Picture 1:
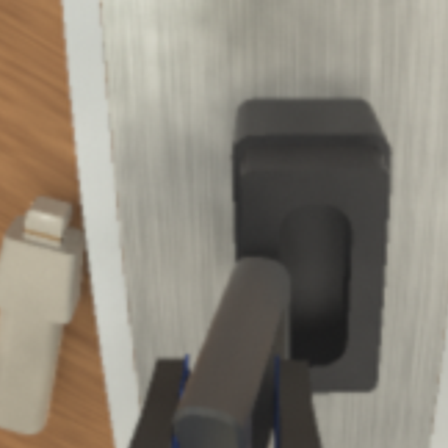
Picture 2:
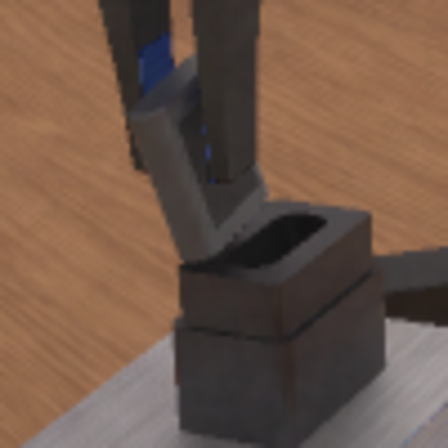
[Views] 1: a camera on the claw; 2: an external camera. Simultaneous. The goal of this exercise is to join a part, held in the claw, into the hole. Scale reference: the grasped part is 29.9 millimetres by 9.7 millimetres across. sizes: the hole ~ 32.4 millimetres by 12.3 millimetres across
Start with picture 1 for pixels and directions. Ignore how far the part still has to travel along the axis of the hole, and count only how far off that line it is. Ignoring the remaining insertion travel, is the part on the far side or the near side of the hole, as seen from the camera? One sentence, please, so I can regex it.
It is on the far side.
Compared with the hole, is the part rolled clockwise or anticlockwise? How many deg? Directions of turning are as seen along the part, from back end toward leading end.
1 degree clockwise
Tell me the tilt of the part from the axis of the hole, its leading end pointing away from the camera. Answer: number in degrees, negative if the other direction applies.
-9
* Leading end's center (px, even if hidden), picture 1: [262, 324]
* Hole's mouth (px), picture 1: [314, 290]
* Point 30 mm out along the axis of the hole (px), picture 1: [327, 394]
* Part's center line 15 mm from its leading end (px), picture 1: [242, 384]
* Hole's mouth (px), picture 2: [276, 240]
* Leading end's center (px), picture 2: [226, 229]
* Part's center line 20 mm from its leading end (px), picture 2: [196, 146]
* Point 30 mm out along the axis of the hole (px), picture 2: [269, 106]
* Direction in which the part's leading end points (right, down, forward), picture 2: [0.34, 0.86, 0.38]
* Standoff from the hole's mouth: 3 mm
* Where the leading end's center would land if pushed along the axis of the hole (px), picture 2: [226, 242]
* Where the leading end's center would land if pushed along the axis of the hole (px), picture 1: [262, 315]
